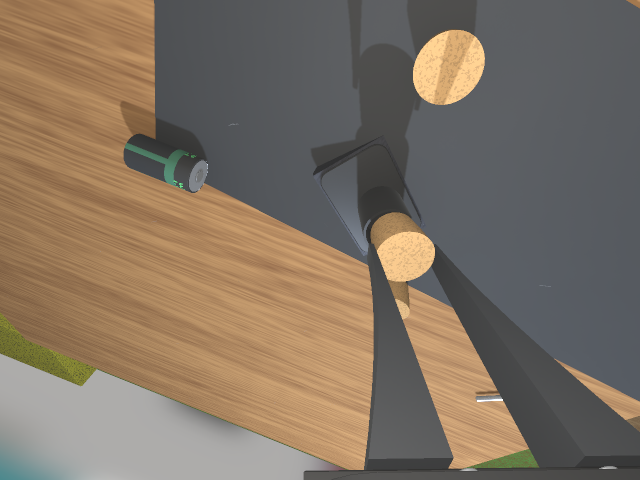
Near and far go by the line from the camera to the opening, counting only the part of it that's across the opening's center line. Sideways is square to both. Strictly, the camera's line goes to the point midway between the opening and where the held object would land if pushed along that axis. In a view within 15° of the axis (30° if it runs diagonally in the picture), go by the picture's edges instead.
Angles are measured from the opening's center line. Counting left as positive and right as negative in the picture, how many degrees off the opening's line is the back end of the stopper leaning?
-2°

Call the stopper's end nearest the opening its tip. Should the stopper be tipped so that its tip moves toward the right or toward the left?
Its tip should move toward the right.

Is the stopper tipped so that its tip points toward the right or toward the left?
Its tip points toward the left.

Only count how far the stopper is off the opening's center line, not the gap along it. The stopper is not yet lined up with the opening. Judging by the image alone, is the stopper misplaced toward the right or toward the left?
Toward the right

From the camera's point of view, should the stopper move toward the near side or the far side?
Toward the far side.

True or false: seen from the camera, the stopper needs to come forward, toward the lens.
False

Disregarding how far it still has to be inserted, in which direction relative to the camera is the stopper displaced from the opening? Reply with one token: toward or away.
toward
